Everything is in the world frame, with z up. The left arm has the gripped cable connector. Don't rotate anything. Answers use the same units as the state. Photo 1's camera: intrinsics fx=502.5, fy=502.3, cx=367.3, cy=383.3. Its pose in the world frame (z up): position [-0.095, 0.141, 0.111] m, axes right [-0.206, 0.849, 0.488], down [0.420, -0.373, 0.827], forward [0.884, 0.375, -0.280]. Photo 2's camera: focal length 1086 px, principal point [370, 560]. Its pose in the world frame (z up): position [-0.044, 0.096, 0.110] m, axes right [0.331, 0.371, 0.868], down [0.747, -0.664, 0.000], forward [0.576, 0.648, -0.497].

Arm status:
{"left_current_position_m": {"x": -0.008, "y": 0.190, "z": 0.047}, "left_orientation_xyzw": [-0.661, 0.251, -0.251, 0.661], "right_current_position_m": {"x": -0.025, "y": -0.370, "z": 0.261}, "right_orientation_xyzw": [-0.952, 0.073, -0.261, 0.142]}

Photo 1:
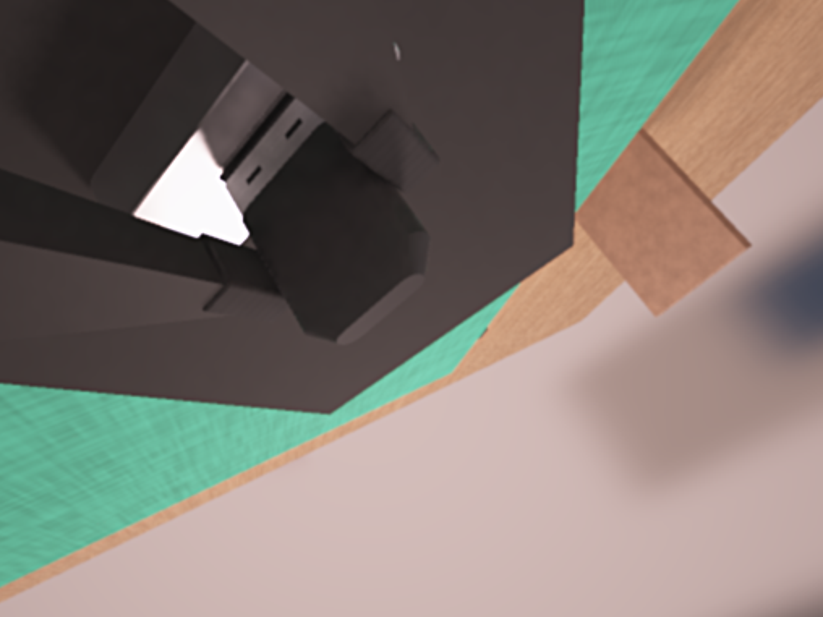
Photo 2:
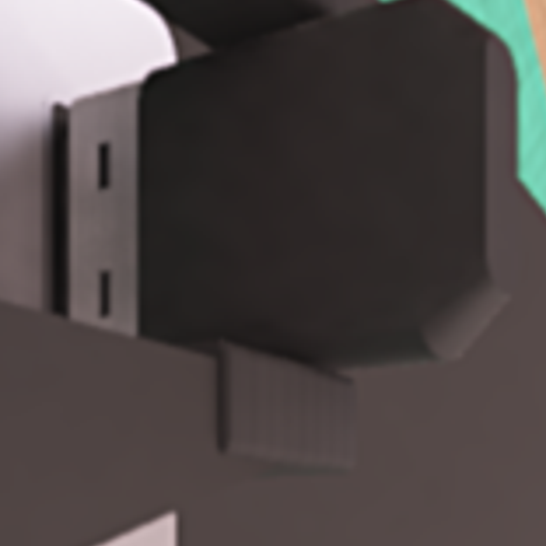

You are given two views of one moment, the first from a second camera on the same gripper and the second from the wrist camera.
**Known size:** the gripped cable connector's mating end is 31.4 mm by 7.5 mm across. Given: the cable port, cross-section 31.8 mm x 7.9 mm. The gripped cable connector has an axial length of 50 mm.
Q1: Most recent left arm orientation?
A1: [-0.661, 0.251, -0.251, 0.661]
